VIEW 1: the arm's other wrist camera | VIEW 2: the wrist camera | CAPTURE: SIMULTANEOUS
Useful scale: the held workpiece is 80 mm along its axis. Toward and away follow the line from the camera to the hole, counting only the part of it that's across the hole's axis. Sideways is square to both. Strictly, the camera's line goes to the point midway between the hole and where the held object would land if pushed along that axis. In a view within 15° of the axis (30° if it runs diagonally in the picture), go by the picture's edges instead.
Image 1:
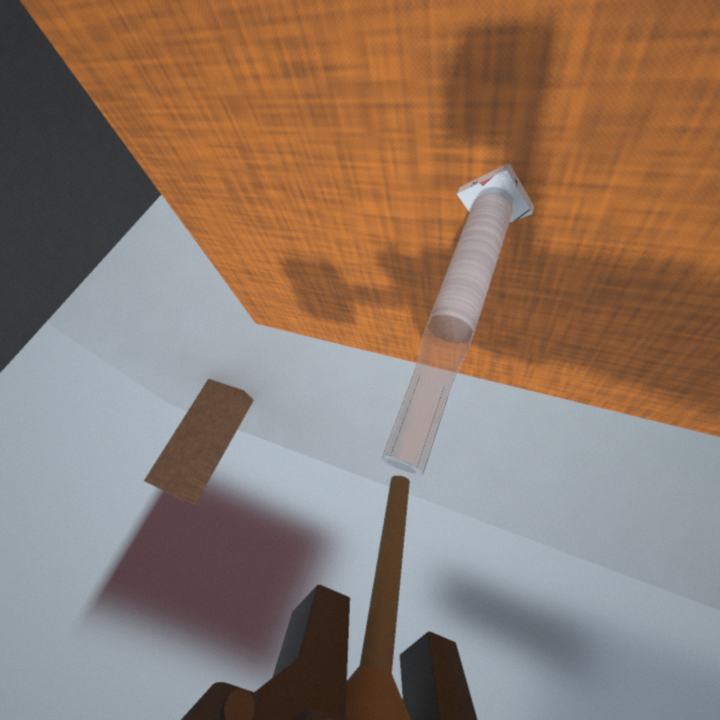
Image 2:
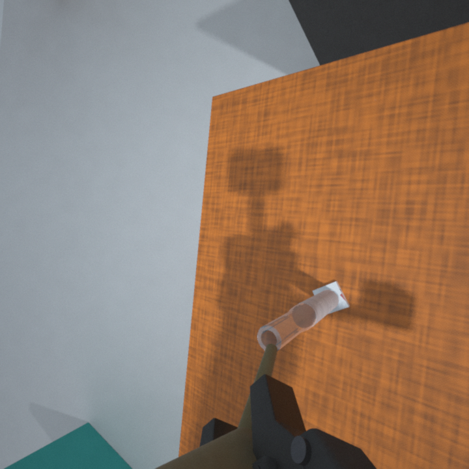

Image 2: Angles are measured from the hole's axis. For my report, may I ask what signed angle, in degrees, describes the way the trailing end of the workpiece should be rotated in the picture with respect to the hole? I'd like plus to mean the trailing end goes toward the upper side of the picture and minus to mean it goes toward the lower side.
+21°
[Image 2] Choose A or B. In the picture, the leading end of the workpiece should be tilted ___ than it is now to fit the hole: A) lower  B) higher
A
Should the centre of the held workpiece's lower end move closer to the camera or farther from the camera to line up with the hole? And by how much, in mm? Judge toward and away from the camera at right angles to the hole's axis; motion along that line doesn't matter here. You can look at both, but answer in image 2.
2 mm farther
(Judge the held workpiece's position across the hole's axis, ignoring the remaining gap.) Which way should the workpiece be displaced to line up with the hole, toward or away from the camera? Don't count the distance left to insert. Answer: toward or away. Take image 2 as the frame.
away
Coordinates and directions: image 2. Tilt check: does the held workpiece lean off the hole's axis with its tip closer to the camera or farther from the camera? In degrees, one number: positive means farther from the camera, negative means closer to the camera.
1
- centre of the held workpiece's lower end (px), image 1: (400, 480)
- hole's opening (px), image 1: (401, 466)
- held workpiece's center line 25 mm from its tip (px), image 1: (388, 574)
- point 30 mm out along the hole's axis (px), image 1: (365, 571)
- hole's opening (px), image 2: (268, 339)
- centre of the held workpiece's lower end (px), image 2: (271, 348)
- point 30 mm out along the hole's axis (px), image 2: (234, 361)
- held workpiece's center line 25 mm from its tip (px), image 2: (259, 390)
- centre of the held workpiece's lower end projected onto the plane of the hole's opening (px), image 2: (276, 345)
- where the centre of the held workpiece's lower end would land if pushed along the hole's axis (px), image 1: (405, 464)
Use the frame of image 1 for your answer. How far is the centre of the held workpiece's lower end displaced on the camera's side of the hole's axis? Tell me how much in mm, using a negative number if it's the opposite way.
5
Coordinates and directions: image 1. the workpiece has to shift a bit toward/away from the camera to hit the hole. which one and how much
away, 5 mm
